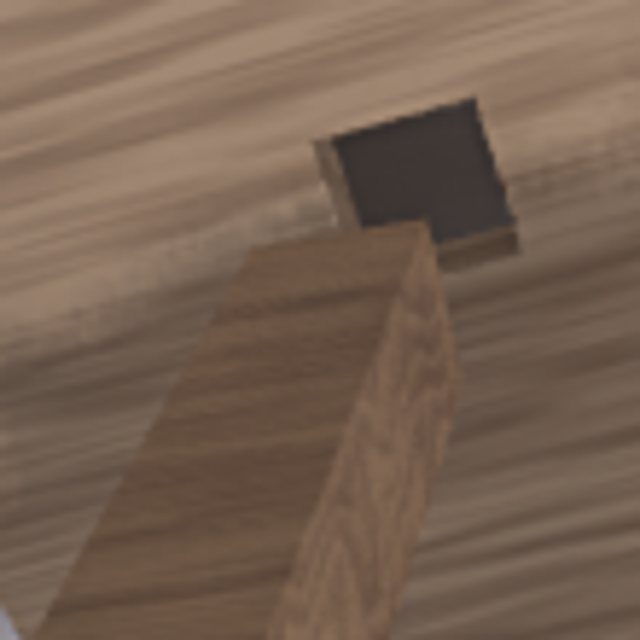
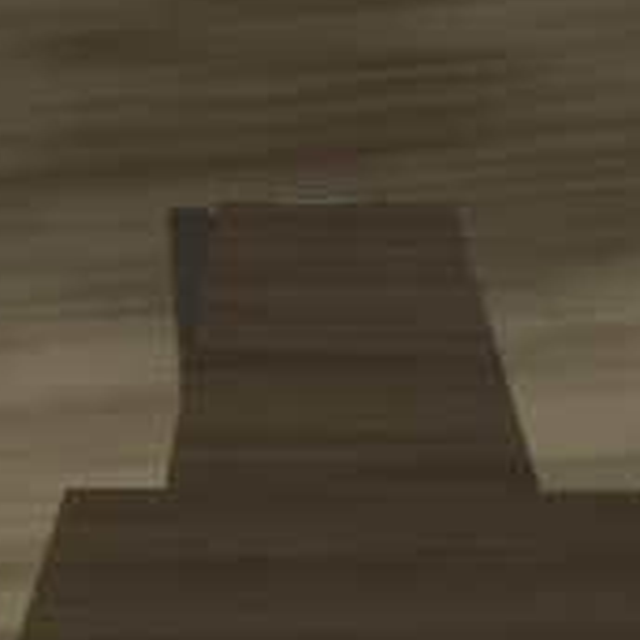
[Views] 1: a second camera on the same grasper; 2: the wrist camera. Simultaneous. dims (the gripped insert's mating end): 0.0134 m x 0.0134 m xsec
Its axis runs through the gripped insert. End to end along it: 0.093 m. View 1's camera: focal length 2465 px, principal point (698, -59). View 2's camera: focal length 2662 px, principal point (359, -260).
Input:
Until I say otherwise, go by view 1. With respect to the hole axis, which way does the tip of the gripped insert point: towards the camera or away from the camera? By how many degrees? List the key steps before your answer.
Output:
Tip at (358, 316)
30 mm back along its center line: (281, 501)
If it were straight, that would be at (305, 496)
The difference has a component of 11.0 px away from the camera
At about 14.48 px/mm, that's 11.0 / 14.48 = 0.8 mm
Its tail end leans asin(0.8 / 30) = 2° that way, so its tip points towards the camera
=> 2° towards
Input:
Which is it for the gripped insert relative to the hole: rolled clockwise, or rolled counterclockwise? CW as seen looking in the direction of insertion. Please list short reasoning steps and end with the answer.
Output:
Across its tip, its midline runs from (271, 330) to (445, 301)
Matched to the hole, that would run from (273, 337) to (443, 294)
So it's rolled about 5° clockwise
=> Clockwise
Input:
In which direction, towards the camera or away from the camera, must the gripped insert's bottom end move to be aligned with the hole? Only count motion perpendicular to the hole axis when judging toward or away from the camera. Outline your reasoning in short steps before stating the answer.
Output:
View 1: tip at (358, 316), hole at (417, 198)
View 2: tip at (334, 320), hole at (284, 310)
Let g be the gap along the axis, d the offset away from view 1's camera, and s the offset to the right in view 1
s ≈ -2.0 mm
In view 1 it looks 9.6 mm out along the axis: 0.34 g + 0.94 d + 0.01 s = 9.6
In view 2 it looks -0.2 mm out along the axis: 0.23 g - 0.95 d - 0.21 s = -0.2
Solving: g = 15.9 mm, d = 4.5 mm
=> Towards
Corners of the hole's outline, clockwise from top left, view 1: (311, 143), (474, 98), (522, 253), (362, 296)
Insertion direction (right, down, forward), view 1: [-0.02, -0.23, 0.97]
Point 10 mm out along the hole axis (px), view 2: (274, 348)
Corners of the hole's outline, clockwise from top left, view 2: (168, 210), (385, 195), (401, 410), (185, 425)
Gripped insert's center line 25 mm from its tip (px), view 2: (340, 438)
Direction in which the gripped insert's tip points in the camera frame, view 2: [-0.02, -0.01, 1.00]
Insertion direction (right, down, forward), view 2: [0.03, -0.01, 1.00]
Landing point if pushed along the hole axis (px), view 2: (345, 263)
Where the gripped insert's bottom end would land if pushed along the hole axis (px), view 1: (380, 242)
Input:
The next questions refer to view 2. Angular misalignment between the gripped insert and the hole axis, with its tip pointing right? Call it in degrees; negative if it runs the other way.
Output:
-3
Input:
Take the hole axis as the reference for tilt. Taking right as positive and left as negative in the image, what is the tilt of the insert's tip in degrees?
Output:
-3°
